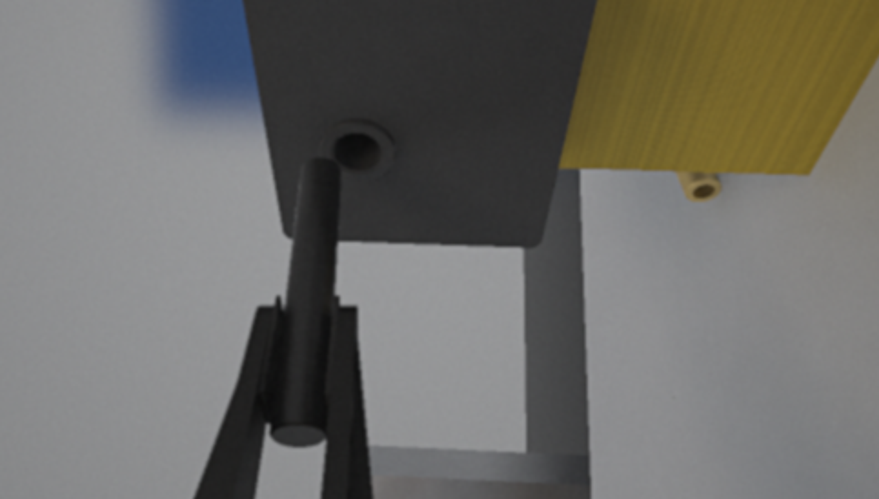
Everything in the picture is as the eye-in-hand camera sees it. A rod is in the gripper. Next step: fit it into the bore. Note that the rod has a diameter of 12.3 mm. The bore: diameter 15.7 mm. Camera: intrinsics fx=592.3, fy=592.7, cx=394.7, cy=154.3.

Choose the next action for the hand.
Swing the rod's rear end 5.0 degrees left and 2.6 degrees towards the camera, pivoting on its tip. Shift the rod 10.0 mm right. Then slide it straight in.
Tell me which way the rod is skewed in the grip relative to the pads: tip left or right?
left
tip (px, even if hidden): (321, 170)
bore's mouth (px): (357, 154)
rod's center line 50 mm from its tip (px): (309, 315)
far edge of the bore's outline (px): (353, 172)
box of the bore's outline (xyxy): [332, 134, 381, 172]
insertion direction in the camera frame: [0.05, -0.63, 0.77]
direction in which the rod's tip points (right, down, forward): [-0.03, -0.68, 0.73]
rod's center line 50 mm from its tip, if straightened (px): (291, 308)
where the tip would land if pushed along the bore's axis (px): (326, 148)
